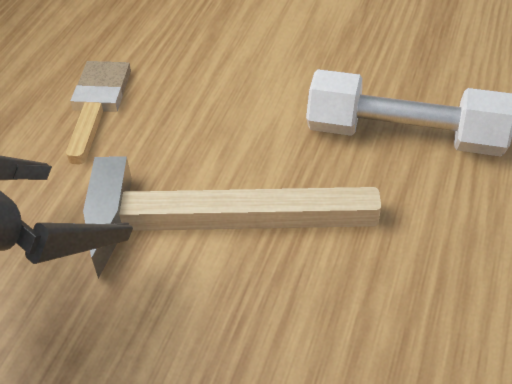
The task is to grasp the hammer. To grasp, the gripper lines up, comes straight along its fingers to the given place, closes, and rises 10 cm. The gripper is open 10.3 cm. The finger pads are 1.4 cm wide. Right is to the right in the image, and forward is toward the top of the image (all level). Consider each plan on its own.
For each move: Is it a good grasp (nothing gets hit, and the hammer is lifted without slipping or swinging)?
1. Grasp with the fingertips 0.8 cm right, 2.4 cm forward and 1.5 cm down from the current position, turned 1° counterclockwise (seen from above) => No
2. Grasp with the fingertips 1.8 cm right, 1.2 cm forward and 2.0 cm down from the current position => No
